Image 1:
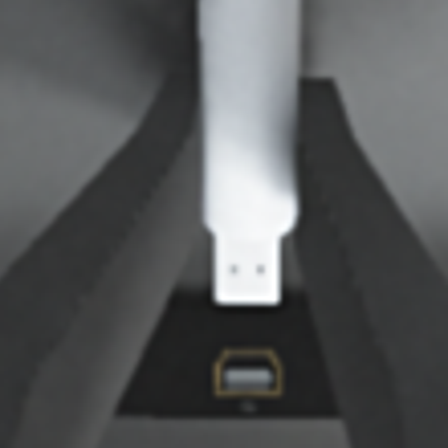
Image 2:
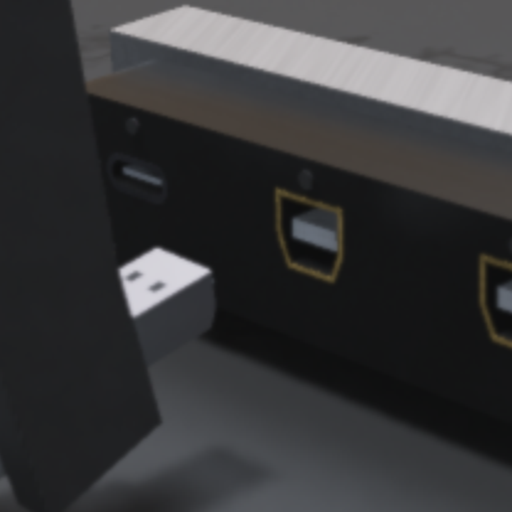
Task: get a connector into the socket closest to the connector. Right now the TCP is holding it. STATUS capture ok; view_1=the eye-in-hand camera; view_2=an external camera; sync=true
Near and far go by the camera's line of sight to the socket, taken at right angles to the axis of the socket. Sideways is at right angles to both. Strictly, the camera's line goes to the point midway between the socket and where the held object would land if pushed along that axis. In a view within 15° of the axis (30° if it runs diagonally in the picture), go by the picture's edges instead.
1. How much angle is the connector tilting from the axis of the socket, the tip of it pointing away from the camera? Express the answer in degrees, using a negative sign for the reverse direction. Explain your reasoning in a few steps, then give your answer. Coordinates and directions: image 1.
Tip at (248, 286)
30 mm back along its center line: (249, 101)
If it were straight, that would be at (248, 118)
The difference has a component of 18.6 px away from the camera
At about 4.85 px/mm, that's 18.6 / 4.85 = 3.8 mm
Its rear end leans asin(3.8 / 30) = 7° that way, so its tip points toward the camera
Answer: -7
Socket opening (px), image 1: (248, 372)
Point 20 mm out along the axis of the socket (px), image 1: (247, 277)
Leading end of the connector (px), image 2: (189, 288)
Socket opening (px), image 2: (309, 237)
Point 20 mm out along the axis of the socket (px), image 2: (177, 294)
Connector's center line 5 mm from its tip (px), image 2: (154, 309)
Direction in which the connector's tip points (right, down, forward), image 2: [0.76, -0.35, 0.54]
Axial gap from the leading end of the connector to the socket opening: 18.2 mm
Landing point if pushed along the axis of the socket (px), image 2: (309, 236)
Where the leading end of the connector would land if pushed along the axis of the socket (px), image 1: (248, 372)
